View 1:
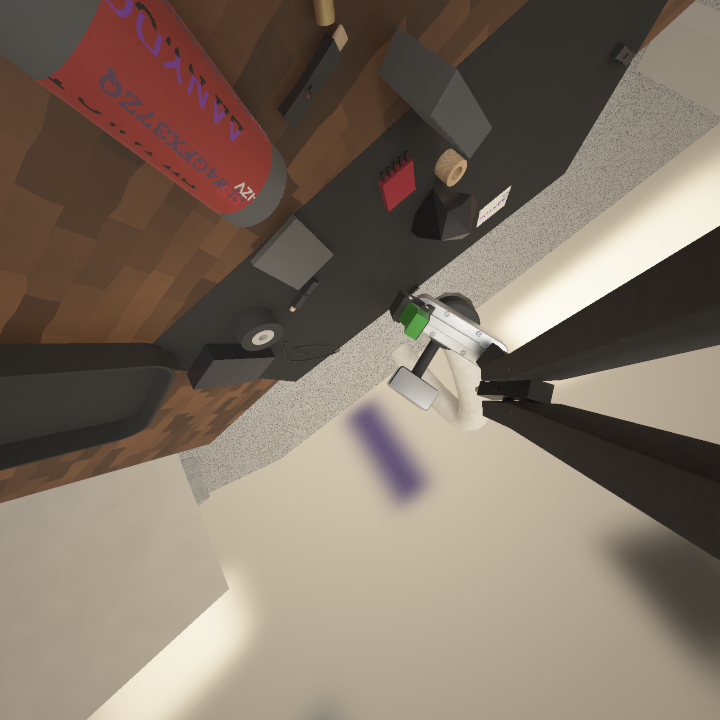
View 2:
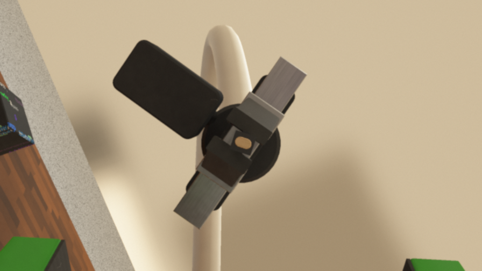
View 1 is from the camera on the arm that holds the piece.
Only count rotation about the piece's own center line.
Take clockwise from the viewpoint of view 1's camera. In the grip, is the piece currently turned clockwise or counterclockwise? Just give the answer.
clockwise
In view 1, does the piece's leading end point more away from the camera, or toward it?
away
